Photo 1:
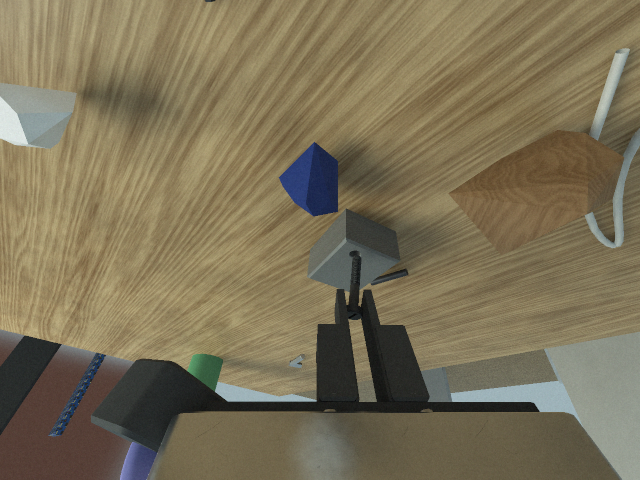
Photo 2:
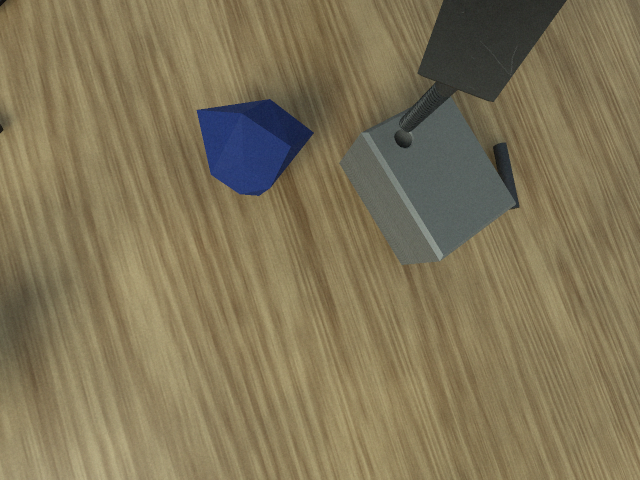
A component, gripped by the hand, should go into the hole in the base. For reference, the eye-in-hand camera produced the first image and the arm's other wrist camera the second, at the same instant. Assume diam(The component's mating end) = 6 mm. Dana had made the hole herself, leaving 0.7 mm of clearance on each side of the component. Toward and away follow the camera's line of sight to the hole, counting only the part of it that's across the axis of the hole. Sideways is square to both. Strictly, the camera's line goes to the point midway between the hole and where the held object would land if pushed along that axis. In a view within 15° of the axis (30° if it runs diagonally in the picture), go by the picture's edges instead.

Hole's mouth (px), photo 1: (355, 254)
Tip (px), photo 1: (357, 257)
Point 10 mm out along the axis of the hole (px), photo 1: (355, 266)
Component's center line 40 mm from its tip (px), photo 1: (352, 314)
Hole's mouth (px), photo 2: (404, 137)
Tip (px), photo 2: (406, 124)
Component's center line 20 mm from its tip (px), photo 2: (441, 91)
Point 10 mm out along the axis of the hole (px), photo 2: (419, 123)
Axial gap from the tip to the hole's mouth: 5 mm
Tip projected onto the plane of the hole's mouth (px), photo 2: (399, 131)
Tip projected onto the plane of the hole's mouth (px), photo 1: (356, 252)
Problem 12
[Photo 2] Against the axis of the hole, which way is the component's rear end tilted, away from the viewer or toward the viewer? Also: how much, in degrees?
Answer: Toward, 5°
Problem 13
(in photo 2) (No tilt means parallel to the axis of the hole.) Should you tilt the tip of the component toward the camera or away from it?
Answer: toward
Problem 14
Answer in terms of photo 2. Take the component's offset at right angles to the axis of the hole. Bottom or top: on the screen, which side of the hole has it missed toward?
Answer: top
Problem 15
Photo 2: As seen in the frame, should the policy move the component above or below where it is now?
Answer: Below
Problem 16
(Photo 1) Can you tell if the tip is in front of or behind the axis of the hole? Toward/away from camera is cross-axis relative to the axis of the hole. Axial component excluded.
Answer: In front
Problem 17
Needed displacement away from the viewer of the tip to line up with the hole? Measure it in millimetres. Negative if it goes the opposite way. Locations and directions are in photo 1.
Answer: 3
